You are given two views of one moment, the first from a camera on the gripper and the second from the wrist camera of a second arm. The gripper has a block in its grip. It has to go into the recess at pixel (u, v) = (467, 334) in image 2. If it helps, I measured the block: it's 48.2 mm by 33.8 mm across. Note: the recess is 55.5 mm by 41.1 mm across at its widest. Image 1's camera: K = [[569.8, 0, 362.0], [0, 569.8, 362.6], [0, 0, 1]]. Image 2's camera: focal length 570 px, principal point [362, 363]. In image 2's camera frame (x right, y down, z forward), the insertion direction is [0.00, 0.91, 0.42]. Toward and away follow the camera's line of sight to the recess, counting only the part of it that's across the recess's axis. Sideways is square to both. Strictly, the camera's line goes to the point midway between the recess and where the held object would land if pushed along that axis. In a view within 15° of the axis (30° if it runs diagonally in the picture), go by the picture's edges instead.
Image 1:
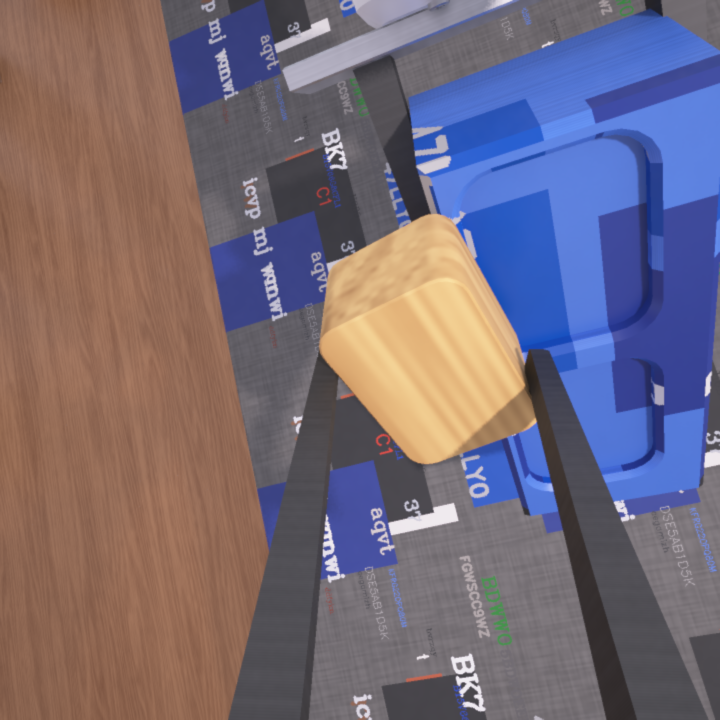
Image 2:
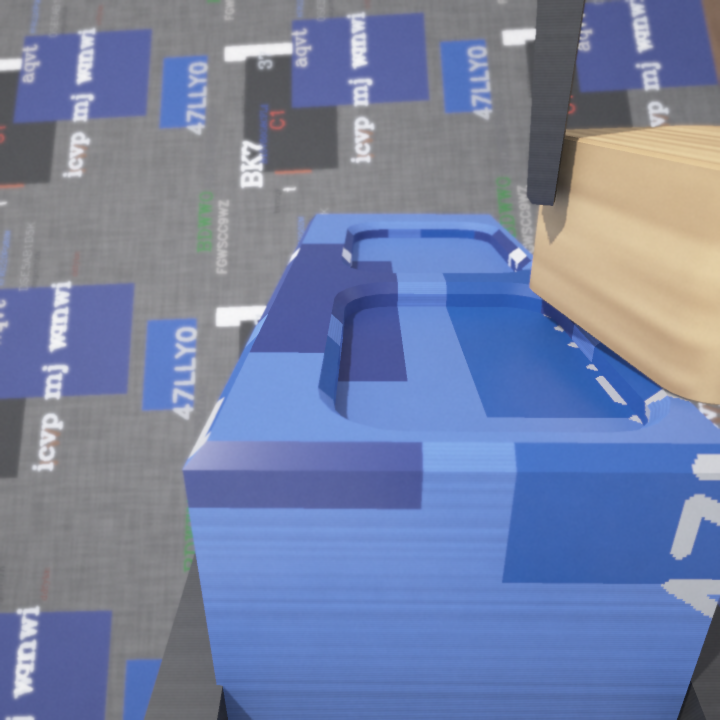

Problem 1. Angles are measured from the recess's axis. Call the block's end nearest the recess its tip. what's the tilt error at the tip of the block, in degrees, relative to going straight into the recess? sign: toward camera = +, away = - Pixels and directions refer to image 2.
-2.7°
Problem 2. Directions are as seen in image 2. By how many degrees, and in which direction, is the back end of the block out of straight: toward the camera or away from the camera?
2.7°, toward the camera
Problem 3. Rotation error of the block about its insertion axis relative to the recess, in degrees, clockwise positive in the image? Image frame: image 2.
-11.7
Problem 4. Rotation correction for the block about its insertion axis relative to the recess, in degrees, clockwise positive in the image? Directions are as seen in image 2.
+11.7
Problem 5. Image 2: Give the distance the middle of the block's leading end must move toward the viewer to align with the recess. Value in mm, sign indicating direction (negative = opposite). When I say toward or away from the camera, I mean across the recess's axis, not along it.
+14
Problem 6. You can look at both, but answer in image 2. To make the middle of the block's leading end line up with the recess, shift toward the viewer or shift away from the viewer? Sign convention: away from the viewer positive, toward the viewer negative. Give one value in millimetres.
-14
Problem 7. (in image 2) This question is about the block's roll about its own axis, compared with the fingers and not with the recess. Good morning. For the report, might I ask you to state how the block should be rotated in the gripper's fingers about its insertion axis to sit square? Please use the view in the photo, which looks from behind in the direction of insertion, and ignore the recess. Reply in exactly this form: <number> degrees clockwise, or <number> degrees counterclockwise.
31.3 degrees clockwise
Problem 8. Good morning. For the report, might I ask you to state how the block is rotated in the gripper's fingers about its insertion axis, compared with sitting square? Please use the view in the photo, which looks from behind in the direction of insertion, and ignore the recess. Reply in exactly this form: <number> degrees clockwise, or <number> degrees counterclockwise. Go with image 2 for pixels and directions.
31.3 degrees counterclockwise
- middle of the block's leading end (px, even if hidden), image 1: [426, 311]
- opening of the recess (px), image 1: [563, 264]
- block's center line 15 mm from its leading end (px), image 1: [430, 349]
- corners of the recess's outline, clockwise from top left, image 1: [451, 189], [652, 125], [655, 327], [499, 364]
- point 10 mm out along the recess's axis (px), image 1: [573, 289]
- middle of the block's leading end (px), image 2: [680, 323]
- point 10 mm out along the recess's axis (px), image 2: [472, 274]
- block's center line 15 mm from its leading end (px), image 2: [704, 230]
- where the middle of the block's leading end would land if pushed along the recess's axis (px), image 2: [678, 331]
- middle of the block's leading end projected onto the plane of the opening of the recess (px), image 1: [426, 308]
